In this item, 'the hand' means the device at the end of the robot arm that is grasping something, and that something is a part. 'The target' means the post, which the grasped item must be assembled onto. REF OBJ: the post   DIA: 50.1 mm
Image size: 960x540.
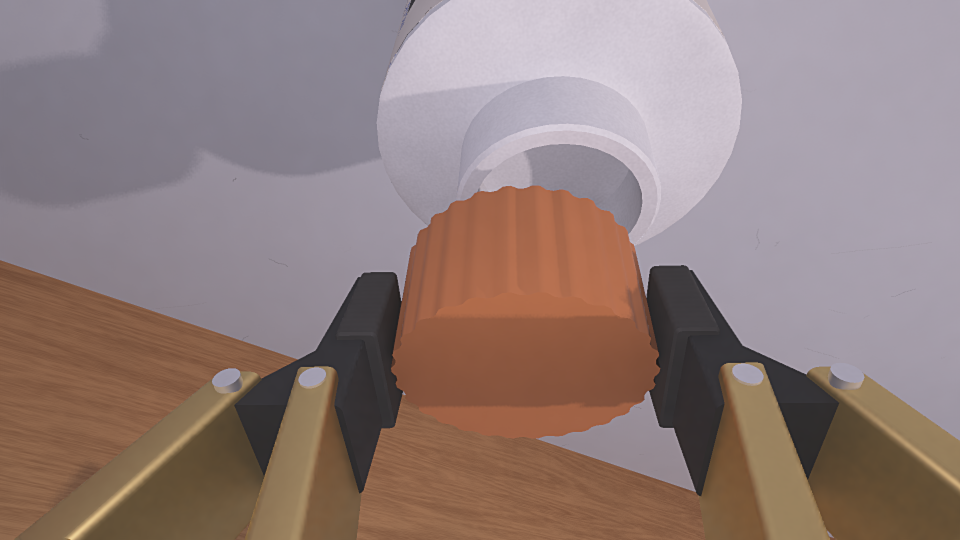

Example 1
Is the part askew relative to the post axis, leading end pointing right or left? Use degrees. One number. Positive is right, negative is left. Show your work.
Leading end at [521, 274]
20 mm back along its center line: [522, 340]
If it were straight, that would be at [521, 343]
The difference has a component of 1.4 px right
At about 4.45 px/mm, that's 1.4 / 4.45 = 0.3 mm
Its tail end leans asin(0.3 / 20) = 1° that way, so its leading end points left
So: -1

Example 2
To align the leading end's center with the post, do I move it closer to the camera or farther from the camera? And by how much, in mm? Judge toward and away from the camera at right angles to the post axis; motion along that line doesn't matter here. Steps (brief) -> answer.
Leading end at [521, 274], post at [556, 211]
Gap along the axis ≈ 11.6 mm
Pushed straight on, it lands at [521, 240]
Its miss has a component of 27.2 px farther from the camera
Scale that way ≈ 2.74 px/mm
Offset = 27.2 / 2.74 = 9.9 mm
So: Closer, 9.9 mm

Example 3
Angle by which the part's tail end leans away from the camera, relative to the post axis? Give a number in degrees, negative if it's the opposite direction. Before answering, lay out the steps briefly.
Leading end at [521, 274]
20 mm back along its center line: [522, 340]
If it were straight, that would be at [521, 343]
The difference has a component of 2.8 px closer to the camera
At about 2.4 px/mm, that's 2.8 / 2.4 = 1.2 mm
Its tail end leans asin(1.2 / 20) = 3° that way, so its leading end points farther from the camera
So: -3

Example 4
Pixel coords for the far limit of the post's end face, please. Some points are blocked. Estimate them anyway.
[556, 273]

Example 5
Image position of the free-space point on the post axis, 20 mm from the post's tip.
[560, 274]

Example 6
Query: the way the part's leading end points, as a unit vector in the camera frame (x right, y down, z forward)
[0.04, -0.73, 0.68]
